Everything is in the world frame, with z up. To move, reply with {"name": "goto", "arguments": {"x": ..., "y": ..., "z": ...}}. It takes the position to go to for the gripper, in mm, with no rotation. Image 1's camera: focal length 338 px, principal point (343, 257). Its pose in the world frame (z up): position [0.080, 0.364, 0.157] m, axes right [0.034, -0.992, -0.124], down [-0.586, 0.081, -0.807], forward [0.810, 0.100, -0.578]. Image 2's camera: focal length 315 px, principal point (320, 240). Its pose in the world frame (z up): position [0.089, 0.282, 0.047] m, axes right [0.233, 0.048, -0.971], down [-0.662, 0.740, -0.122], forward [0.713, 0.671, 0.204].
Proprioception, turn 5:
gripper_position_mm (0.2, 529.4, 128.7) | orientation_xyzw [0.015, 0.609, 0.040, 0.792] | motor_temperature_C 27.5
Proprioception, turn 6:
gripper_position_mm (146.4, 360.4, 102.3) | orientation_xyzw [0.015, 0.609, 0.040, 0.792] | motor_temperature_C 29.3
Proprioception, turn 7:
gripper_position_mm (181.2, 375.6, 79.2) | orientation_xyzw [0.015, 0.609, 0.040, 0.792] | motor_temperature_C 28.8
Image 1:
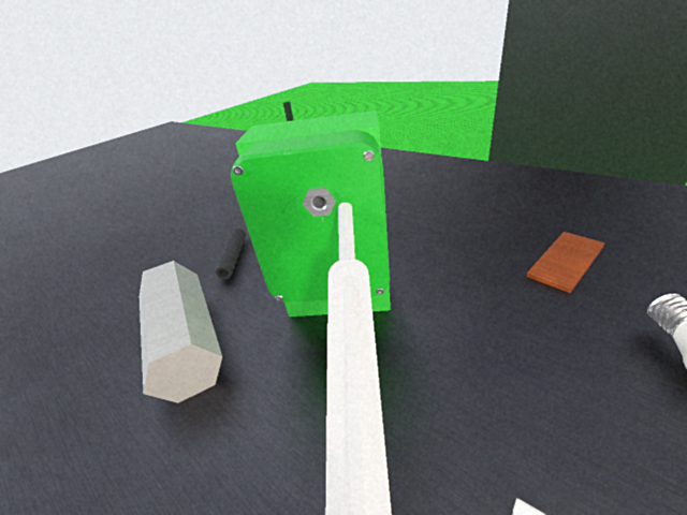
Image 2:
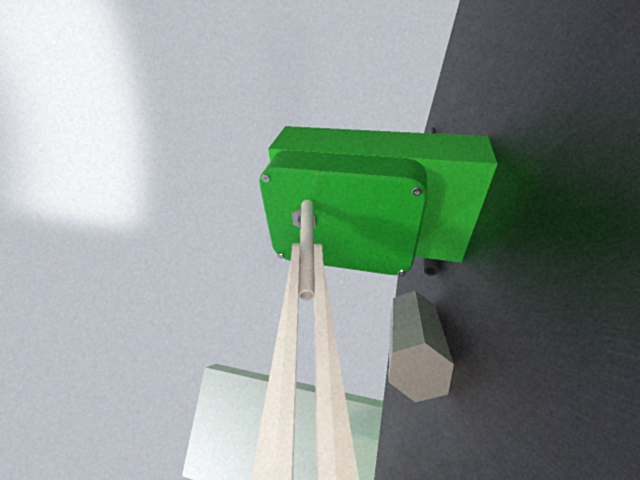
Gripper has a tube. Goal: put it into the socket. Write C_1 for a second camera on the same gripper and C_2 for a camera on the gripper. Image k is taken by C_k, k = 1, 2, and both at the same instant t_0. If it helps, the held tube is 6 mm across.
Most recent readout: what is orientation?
[0.015, 0.609, 0.040, 0.792]
